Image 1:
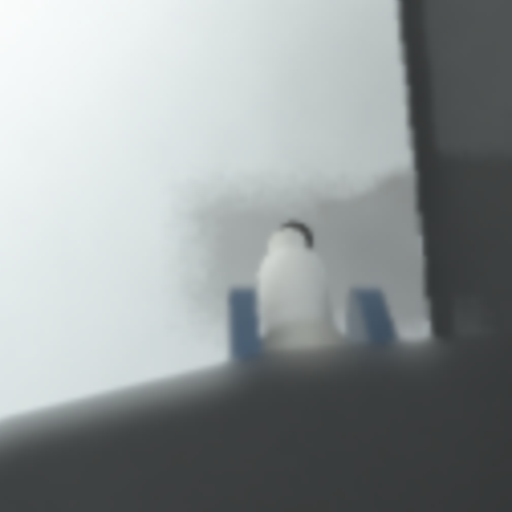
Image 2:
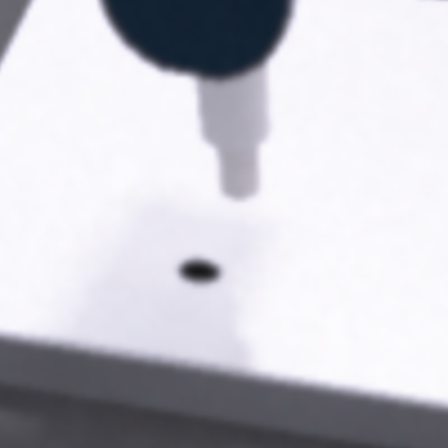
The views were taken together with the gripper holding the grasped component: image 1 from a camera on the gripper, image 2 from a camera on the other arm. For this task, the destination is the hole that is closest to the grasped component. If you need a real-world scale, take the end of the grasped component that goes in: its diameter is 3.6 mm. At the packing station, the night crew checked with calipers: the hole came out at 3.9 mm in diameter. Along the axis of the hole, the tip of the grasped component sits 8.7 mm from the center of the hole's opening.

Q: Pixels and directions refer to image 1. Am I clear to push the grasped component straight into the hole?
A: Not yet. Tilt the grasped component's back end 5° left and 6° closer to the camera, pivoting on its leading end. Move the grasped component 0.6 mm right and 2.9 mm farther from the camera. Then guide it straight in.
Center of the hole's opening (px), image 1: x=294, y=240
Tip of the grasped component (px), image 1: x=287, y=244
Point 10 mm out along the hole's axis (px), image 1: x=292, y=279
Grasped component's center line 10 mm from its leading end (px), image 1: x=295, y=299
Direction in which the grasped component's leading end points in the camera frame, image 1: [0.00, -0.27, 0.96]
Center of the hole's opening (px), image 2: x=199, y=271
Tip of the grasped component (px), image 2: x=240, y=189
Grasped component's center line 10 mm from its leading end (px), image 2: x=232, y=88
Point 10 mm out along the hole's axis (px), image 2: x=206, y=172
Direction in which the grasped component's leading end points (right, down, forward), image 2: [0.13, 0.86, 0.50]
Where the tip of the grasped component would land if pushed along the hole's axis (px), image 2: x=234, y=275
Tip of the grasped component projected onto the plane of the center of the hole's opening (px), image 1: x=289, y=212

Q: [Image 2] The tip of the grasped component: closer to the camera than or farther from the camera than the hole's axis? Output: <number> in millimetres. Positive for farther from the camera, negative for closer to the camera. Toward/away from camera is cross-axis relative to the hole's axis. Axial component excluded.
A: -0.1
